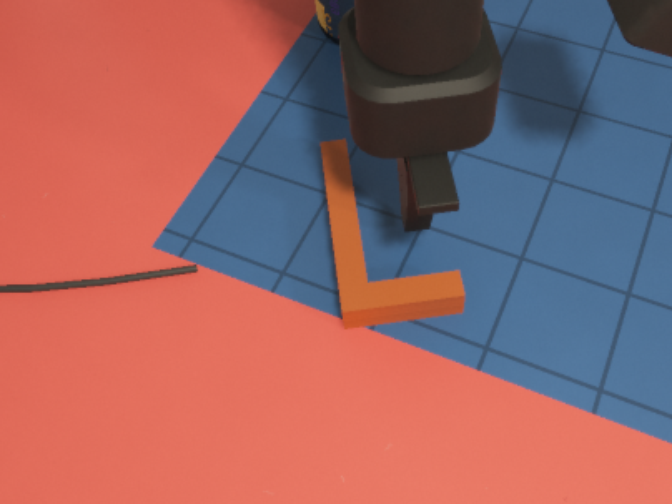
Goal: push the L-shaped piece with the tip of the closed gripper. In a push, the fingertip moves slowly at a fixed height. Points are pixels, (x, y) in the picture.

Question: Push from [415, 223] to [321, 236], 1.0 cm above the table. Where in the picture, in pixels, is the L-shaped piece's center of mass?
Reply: [365, 248]

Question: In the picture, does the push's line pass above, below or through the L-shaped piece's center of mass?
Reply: Above it

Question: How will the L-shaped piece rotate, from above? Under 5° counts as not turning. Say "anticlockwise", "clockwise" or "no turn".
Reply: anticlockwise
